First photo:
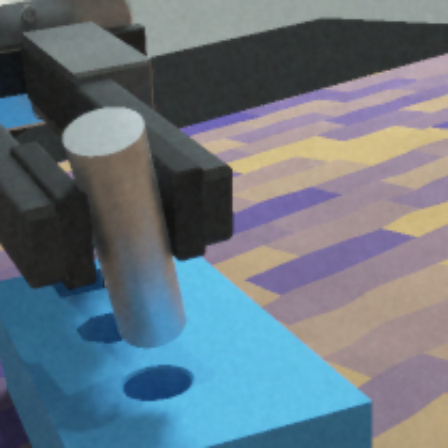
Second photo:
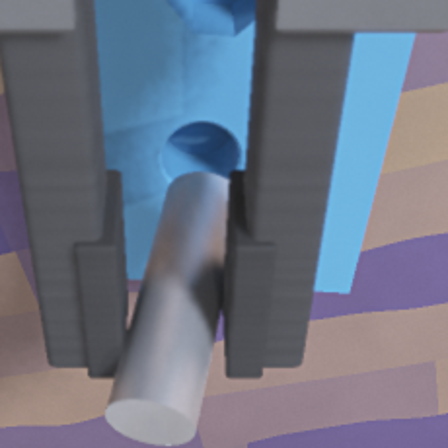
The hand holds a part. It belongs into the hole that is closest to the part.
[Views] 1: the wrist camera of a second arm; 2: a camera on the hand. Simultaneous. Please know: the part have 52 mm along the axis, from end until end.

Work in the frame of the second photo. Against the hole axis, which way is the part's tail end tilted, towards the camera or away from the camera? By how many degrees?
Away, 16 deg
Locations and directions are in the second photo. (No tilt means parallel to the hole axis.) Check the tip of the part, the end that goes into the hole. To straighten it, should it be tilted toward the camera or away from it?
Away from it
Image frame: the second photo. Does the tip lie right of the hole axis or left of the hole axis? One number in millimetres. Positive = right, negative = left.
0.5
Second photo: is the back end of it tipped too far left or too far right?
left
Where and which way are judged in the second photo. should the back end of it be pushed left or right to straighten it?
right
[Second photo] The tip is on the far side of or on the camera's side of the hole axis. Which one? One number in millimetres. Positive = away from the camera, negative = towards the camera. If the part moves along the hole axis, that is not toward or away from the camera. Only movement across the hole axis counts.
0.6
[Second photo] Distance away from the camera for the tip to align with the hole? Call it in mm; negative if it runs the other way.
-0.6
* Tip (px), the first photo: (152, 323)
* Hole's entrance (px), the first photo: (156, 382)
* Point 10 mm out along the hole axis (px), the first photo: (152, 344)
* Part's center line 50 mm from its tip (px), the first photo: (105, 138)
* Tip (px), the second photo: (205, 199)
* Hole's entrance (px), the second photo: (200, 159)
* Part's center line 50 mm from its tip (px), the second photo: (152, 414)
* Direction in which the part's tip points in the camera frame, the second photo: [0.20, -0.82, 0.54]
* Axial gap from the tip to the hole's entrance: 15.5 mm
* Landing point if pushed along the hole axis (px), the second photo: (203, 161)
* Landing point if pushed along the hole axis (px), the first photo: (159, 382)
